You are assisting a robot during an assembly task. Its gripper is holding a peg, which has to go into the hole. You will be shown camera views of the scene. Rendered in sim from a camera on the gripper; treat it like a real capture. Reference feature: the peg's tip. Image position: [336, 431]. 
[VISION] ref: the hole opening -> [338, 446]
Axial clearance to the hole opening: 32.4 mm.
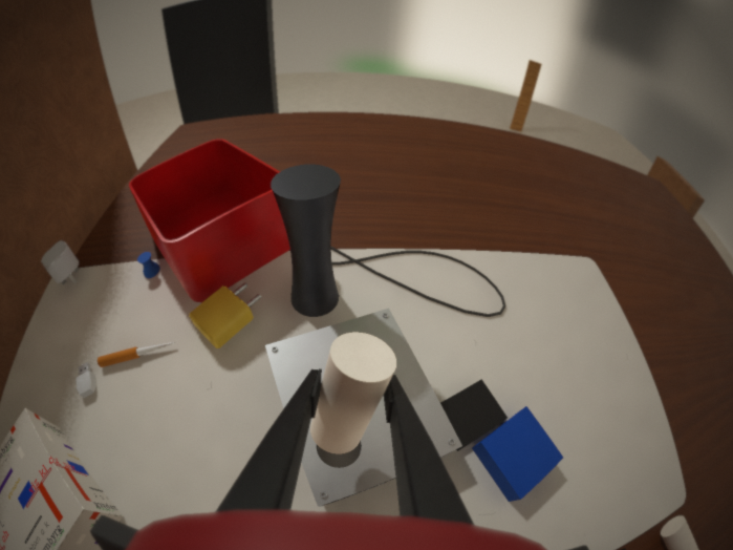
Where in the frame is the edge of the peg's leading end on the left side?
[310, 427]
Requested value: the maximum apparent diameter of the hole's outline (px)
45 px
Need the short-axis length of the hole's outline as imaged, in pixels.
43 px
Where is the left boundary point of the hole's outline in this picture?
[316, 445]
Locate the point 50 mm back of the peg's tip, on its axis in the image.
[360, 366]
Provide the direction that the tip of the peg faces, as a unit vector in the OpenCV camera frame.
[-0.23, 0.77, 0.59]
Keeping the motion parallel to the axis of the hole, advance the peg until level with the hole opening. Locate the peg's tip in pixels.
[336, 444]
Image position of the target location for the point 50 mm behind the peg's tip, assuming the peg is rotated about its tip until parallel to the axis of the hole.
[334, 396]
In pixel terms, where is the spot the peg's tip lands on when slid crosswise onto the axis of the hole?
[338, 432]
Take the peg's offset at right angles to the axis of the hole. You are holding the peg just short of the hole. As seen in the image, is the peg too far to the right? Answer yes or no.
No
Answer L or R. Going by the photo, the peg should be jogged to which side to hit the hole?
R
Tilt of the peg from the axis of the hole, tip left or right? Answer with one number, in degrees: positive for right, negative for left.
-11.1
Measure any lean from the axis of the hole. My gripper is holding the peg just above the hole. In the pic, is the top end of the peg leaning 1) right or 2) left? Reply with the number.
1
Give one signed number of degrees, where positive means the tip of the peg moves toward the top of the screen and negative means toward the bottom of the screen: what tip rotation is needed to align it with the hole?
16.2
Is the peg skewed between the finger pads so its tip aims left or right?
left
